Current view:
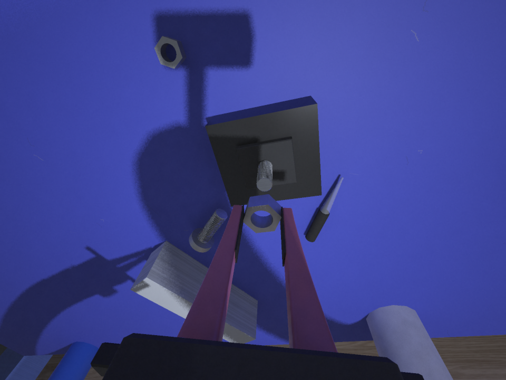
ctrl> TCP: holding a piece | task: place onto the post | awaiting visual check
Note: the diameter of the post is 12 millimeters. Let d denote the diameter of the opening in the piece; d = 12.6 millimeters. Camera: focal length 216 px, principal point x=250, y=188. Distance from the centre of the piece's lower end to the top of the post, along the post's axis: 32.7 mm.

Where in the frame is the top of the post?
x=264, y=185
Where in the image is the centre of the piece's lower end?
x=262, y=208
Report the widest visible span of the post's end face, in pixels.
16 px
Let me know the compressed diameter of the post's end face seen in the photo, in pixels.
13 px
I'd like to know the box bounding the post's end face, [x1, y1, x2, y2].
[256, 178, 272, 191]
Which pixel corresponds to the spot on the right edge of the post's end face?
x=272, y=185
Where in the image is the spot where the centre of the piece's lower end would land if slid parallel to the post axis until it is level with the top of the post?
x=264, y=180
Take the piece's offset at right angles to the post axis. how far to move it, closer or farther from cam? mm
farther, 4 mm
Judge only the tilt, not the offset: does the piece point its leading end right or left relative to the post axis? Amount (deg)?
right, 1 deg
